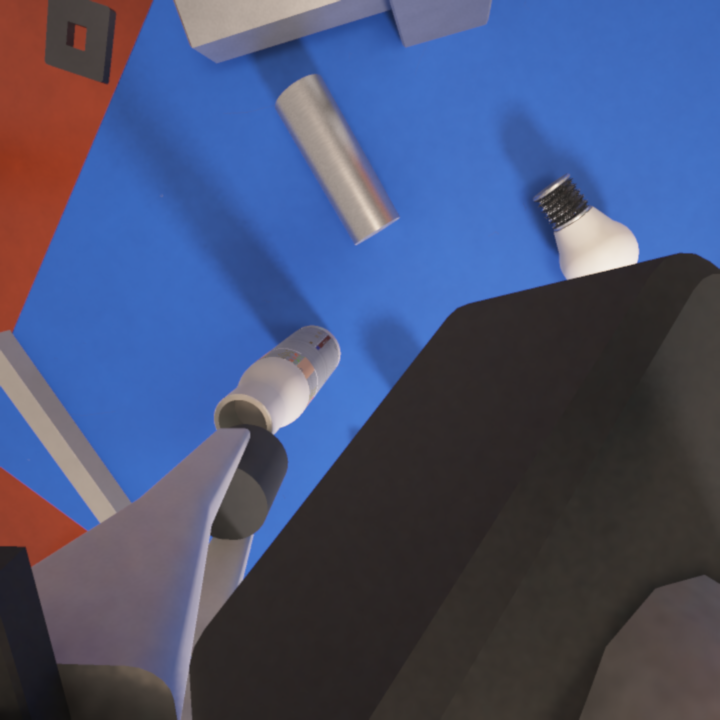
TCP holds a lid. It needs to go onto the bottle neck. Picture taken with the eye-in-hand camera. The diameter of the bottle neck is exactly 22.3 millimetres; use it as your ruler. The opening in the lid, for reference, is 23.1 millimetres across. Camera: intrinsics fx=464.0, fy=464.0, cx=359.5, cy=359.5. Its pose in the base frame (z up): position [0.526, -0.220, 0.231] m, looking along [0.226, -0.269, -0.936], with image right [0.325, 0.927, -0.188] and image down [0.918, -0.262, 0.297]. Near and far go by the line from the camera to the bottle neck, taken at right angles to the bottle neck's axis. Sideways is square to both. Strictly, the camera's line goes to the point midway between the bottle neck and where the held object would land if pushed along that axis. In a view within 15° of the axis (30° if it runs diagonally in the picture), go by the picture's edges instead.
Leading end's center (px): (250, 458)
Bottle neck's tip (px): (242, 423)
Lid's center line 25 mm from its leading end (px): (223, 502)
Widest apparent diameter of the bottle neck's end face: 60 px
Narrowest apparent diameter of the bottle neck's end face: 50 px
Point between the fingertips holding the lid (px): (238, 475)
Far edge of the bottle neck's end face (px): (226, 442)
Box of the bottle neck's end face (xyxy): [214, 395, 271, 450]
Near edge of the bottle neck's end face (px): (259, 404)
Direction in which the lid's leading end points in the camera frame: [0.10, -0.33, 0.94]
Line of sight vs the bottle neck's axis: 35°
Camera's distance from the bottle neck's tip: 17.1 cm
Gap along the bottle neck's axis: 0.0056 m
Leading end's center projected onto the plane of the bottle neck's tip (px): (256, 450)
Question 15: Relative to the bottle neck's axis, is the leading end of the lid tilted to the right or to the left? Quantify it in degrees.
Left, 5°
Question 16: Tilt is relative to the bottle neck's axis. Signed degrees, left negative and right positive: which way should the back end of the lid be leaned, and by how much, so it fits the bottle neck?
-5°
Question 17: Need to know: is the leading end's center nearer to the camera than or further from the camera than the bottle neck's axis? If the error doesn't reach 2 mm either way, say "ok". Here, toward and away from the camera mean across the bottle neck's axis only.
Further
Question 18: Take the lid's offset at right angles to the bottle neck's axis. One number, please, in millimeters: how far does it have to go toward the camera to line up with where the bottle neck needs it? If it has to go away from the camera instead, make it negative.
+4.7 mm
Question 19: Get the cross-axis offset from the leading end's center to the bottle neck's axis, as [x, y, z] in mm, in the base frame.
[-11.3, -1.0, 0.0]
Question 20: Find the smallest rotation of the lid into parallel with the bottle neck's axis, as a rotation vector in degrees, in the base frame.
[4, -3, 0]
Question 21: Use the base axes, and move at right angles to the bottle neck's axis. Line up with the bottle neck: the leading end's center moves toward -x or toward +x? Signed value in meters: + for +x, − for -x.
-0.0113
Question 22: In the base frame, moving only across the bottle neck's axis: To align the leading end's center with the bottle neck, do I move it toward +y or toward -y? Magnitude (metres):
-y, 0.0010 m
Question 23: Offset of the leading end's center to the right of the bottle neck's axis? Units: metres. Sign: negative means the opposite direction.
0.0103
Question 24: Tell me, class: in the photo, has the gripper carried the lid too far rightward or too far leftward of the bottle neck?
It has carried it too far rightward.
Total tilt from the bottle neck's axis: 5°
